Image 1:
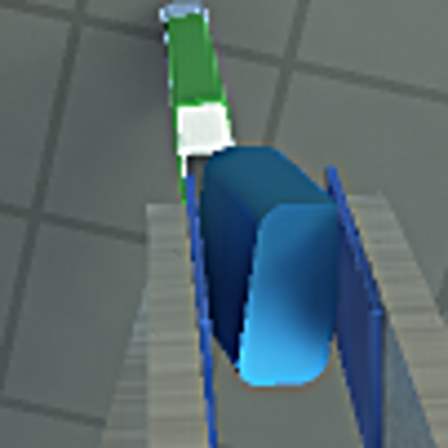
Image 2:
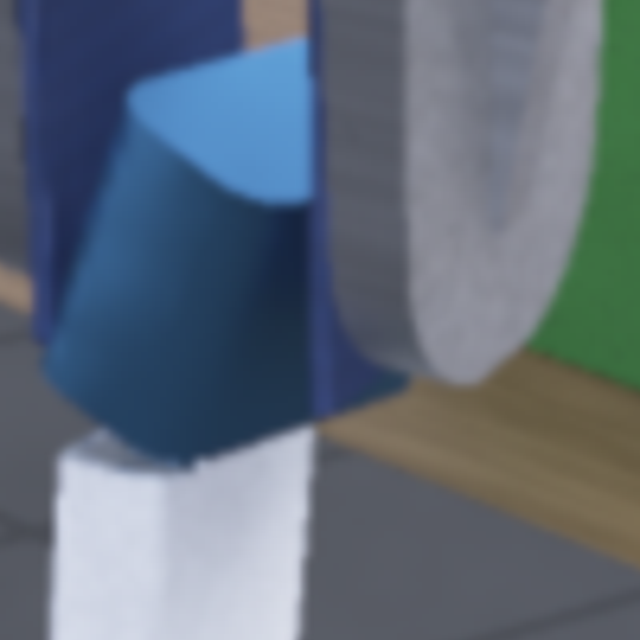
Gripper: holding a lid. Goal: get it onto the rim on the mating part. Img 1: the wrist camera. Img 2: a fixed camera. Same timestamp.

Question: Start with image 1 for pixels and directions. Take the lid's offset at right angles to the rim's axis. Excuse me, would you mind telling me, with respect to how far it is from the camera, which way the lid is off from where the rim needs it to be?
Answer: Too far from the camera

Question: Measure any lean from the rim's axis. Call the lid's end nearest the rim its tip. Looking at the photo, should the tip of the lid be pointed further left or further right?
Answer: It should be pointed further right.

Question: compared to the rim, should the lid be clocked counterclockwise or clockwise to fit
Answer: counterclockwise

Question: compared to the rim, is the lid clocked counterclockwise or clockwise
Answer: clockwise

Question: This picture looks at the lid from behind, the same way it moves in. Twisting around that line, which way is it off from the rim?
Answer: Clockwise.

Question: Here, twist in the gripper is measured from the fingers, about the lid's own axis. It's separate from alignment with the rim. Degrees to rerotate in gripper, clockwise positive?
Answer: -11.5°

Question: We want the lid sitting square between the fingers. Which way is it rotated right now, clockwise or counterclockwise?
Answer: Right now it's rotated clockwise, by 11.5°.

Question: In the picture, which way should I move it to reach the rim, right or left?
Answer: left

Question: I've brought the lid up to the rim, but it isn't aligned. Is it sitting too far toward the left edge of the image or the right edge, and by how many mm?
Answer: The right edge, 2 mm

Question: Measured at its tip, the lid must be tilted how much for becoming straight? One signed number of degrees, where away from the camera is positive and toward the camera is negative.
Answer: +6.7°

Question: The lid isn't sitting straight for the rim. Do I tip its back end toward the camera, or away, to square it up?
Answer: Toward

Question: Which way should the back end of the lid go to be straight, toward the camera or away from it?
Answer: Toward the camera, by 6.7°.
